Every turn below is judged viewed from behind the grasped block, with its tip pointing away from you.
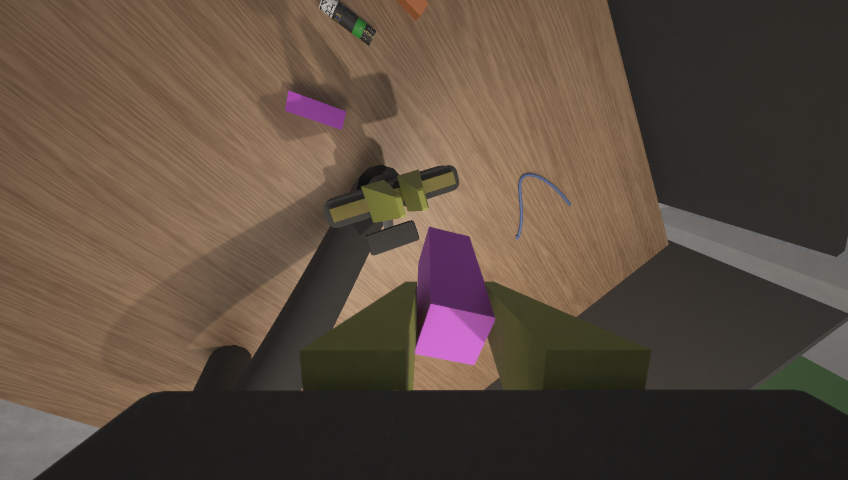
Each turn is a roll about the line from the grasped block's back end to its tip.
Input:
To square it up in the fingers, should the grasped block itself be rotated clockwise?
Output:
No
